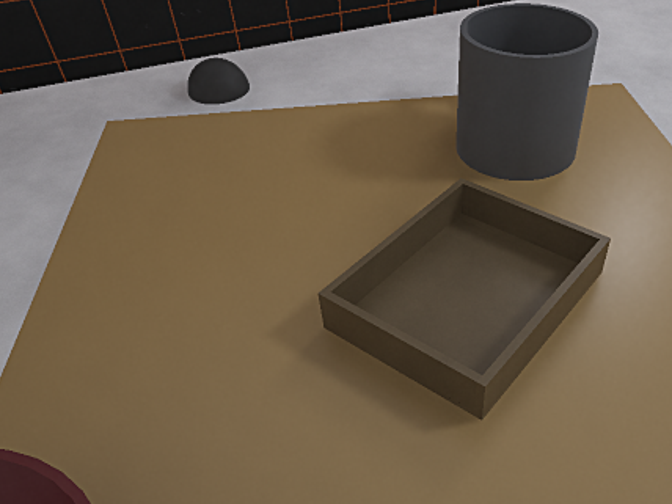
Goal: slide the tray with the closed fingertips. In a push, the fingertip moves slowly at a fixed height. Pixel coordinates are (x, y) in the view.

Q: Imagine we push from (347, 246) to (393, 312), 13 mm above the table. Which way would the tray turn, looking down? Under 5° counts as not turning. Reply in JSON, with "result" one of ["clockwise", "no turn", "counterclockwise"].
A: {"result": "counterclockwise"}
